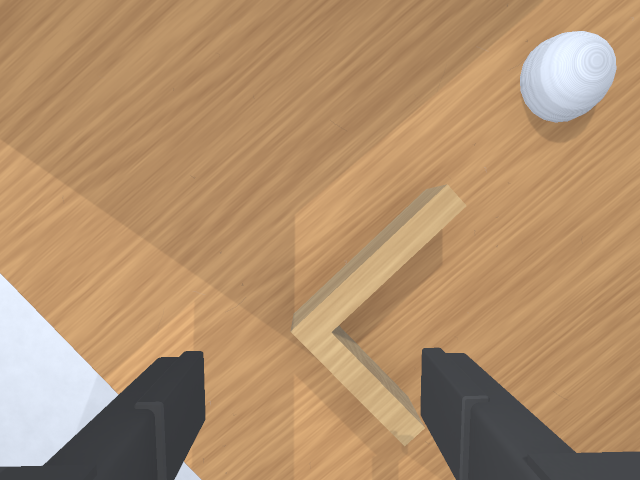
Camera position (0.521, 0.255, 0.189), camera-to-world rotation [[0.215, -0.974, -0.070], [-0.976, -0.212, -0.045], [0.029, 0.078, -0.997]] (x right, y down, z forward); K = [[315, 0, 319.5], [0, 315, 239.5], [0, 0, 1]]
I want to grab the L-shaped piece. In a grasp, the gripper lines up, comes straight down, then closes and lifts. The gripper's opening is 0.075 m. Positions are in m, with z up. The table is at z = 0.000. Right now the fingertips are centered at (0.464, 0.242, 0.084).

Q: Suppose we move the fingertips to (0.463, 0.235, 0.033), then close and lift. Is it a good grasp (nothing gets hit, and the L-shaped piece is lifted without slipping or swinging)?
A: No
